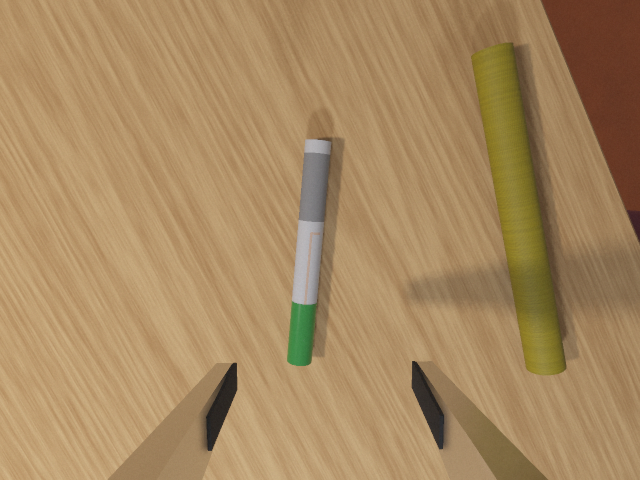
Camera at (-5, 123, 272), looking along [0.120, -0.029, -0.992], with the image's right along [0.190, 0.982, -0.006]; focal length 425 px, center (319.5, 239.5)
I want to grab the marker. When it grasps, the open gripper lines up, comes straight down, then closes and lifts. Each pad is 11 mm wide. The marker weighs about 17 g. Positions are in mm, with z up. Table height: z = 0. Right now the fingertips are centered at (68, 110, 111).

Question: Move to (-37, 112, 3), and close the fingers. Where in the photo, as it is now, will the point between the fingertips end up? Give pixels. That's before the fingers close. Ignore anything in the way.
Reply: (294, 138)

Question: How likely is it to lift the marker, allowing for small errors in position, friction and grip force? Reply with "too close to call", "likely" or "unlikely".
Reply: likely
